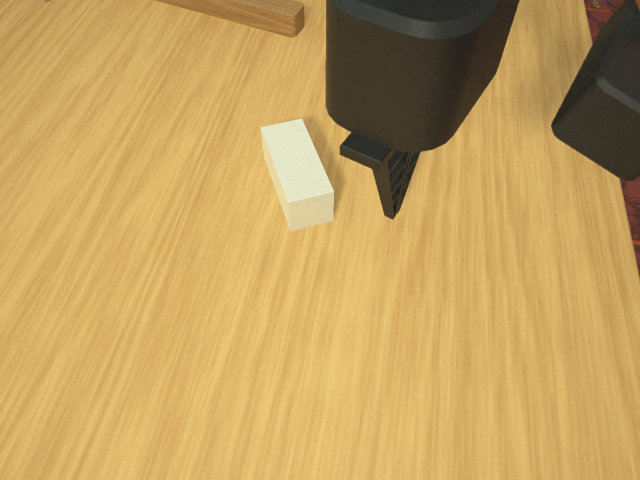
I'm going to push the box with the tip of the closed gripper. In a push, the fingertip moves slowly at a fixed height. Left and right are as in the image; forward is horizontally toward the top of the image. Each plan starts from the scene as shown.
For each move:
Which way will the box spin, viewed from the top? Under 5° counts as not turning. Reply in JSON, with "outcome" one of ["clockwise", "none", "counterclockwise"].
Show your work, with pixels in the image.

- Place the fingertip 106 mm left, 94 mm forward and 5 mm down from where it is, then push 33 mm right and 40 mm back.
Center of mass: (296, 173)
Path: (225, 110) to (270, 152)
Looking along the push, its line passes 1 mm right of the center of mass.
That leaves almost no lever to turn it.
Answer: {"outcome": "none"}

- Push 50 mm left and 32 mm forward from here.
Center of mass: (296, 173)
Path: (392, 212) to (304, 172)
Looking along the push, its line passes 1 mm right of the center of mass.
The fingertip meets that side 50° from head-on, so it slides along it, and the force ends up left of the center of mass.
That turns it clockwise.
Answer: {"outcome": "clockwise"}

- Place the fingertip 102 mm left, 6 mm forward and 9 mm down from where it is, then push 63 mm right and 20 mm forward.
Center of mass: (296, 173)
Path: (216, 214) to (322, 189)
Looking along the push, its line passes 13 mm right of the center of mass.
Pushing on the right turns it counterclockwise.
Answer: {"outcome": "counterclockwise"}

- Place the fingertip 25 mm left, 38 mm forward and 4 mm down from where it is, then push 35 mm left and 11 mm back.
Center of mass: (296, 173)
Path: (345, 168) to (287, 182)
Looking along the push, its line passes 5 mm left of the center of mass.
Pushing on the left turns it clockwise.
Answer: {"outcome": "clockwise"}

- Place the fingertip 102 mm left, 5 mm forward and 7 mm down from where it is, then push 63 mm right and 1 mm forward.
Center of mass: (296, 173)
Path: (215, 213) to (322, 211)
Looking along the push, its line passes 28 mm right of the center of mass.
Pushing on the right turns it counterclockwise.
Answer: {"outcome": "counterclockwise"}

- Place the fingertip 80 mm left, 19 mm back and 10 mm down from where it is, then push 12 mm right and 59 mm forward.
Center of mass: (296, 173)
Path: (251, 249) to (277, 172)
Looking along the push, its line passes 13 mm left of the center of mass.
Pushing on the left turns it clockwise.
Answer: {"outcome": "clockwise"}

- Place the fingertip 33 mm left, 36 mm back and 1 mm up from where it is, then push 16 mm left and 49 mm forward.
Center of mass: (296, 173)
Path: (334, 265) to (306, 194)
The line of the push goes through the center of mass.
That leaves almost no lever to turn it.
Answer: {"outcome": "none"}
